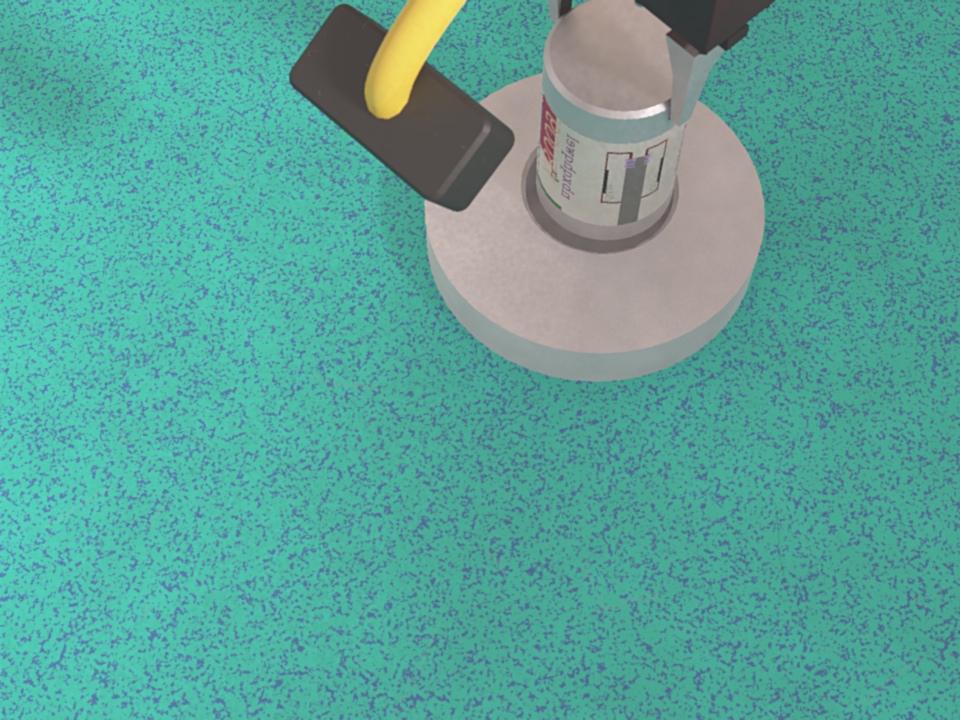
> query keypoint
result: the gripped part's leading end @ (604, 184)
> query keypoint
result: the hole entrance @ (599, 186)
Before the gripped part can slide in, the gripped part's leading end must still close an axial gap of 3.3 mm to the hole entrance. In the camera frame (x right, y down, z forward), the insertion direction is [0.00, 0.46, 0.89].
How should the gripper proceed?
It's lined up and straight, so push it straight in.
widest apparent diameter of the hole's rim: 149 px
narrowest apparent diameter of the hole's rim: 123 px
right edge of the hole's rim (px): (674, 195)
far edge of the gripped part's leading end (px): (610, 133)
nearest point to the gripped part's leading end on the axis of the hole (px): (600, 182)
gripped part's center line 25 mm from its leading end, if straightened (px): (608, 150)
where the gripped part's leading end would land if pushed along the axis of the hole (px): (603, 188)
